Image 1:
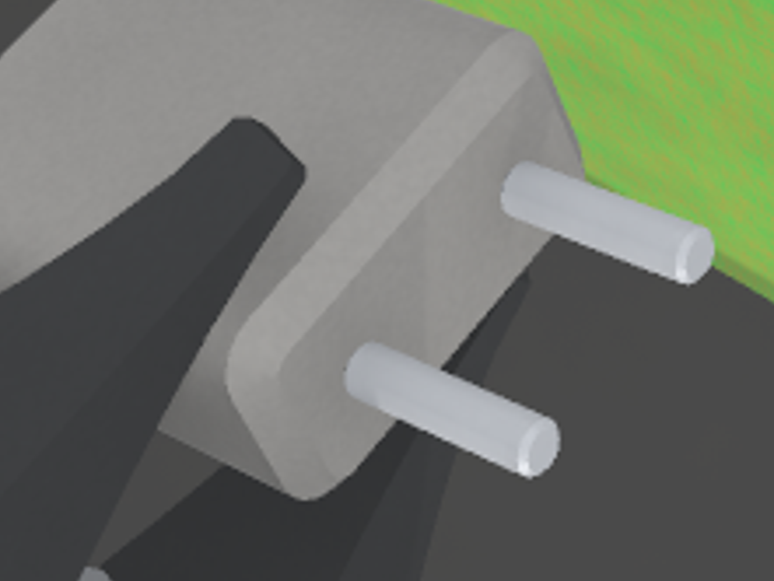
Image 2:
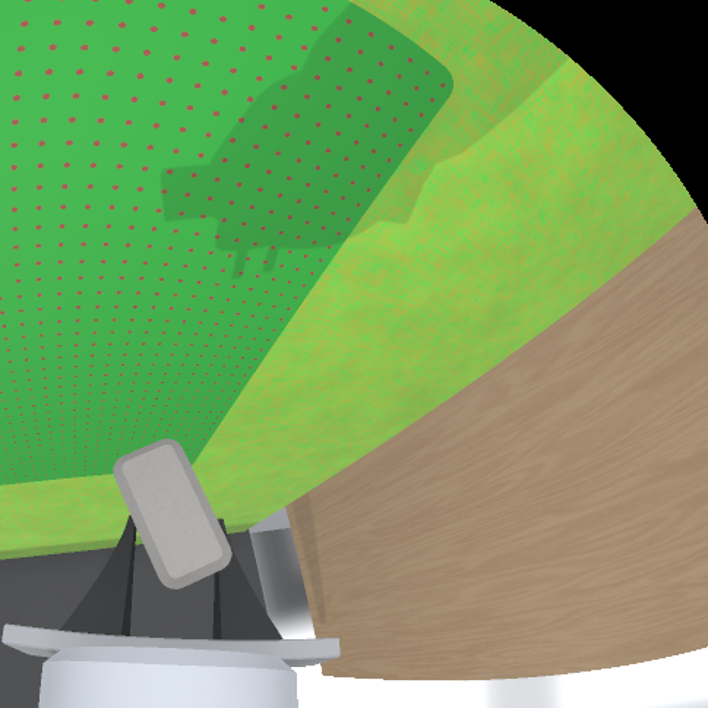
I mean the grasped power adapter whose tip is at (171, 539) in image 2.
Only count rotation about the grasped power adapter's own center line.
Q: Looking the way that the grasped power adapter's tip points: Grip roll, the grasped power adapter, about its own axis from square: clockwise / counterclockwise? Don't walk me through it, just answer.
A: Counterclockwise

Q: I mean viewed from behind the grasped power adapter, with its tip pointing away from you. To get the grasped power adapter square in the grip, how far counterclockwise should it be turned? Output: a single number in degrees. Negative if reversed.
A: -27

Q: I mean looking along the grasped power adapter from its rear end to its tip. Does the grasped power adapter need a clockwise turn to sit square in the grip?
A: Yes
